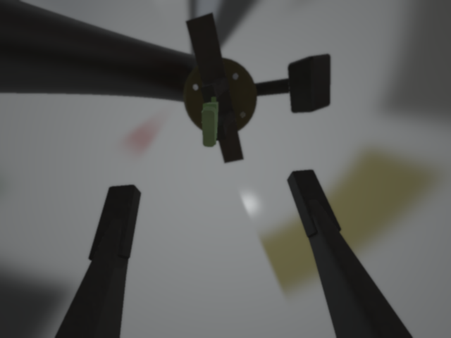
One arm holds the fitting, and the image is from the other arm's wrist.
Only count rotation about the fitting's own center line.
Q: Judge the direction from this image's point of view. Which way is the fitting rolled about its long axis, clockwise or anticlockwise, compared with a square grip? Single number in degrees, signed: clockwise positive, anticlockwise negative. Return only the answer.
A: 16
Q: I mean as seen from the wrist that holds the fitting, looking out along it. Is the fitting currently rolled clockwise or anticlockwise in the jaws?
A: Anticlockwise
